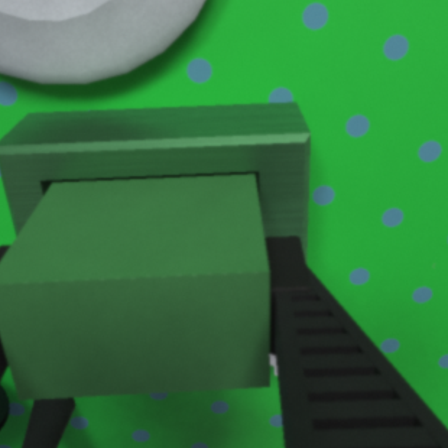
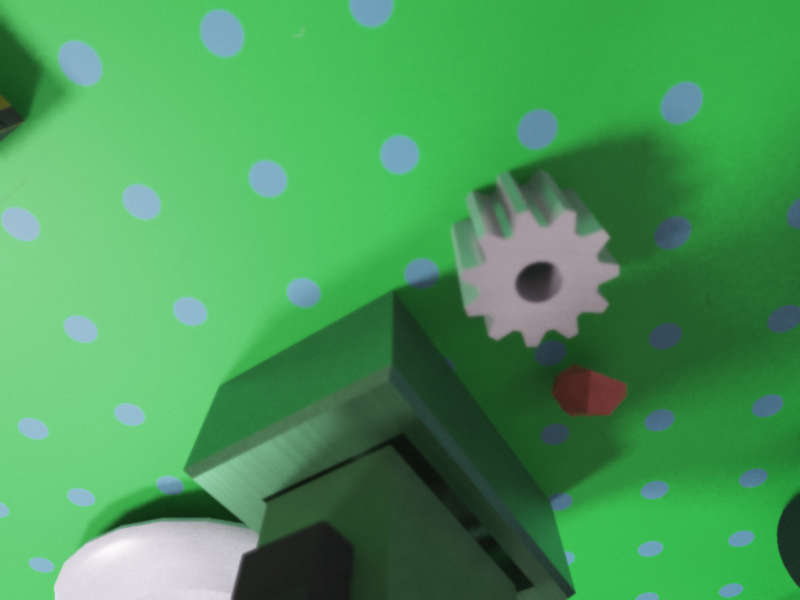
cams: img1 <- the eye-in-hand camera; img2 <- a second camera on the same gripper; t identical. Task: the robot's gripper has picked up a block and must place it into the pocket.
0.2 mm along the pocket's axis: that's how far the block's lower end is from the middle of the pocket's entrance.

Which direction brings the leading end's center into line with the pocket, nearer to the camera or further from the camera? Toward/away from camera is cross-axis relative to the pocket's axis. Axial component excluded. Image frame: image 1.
further

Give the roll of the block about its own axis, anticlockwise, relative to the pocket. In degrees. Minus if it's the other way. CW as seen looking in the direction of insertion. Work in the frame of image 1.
0
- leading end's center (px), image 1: x=159, y=227
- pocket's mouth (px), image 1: x=156, y=231
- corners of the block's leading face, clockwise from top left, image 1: x=52, y=182, x=254, y=174, x=256, y=268, x=71, y=276
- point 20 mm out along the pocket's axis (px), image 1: x=147, y=273
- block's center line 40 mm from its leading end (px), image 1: x=140, y=324
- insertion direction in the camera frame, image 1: [-0.04, -0.42, 0.91]
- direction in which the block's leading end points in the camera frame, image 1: [-0.04, -0.42, 0.91]
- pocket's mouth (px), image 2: x=406, y=545
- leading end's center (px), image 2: x=398, y=546
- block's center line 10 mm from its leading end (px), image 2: x=398, y=587
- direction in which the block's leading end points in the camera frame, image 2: [0.00, -0.51, 0.86]
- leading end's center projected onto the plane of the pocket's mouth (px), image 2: x=398, y=545
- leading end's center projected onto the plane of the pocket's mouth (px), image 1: x=159, y=227

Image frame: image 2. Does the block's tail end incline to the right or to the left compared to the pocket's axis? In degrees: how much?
0 degrees
